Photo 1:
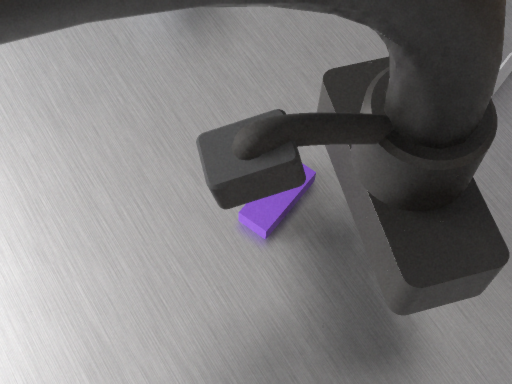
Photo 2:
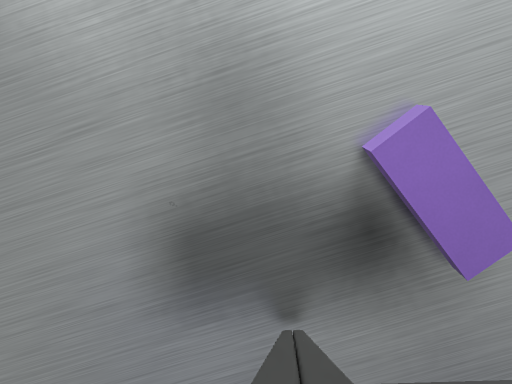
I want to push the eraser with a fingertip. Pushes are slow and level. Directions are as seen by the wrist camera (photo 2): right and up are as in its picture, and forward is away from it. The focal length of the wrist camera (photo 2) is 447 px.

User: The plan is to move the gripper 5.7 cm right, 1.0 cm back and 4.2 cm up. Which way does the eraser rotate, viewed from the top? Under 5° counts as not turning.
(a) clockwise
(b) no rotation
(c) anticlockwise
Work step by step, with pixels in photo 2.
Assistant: The push goes from (292, 334) to (463, 219).
In photo 2, it goes mostly right.
The center of mass is at (442, 193).
The push's line passes below the center of mass.
Pushing right, below the center of mass, turns it counterclockwise.
Answer: c
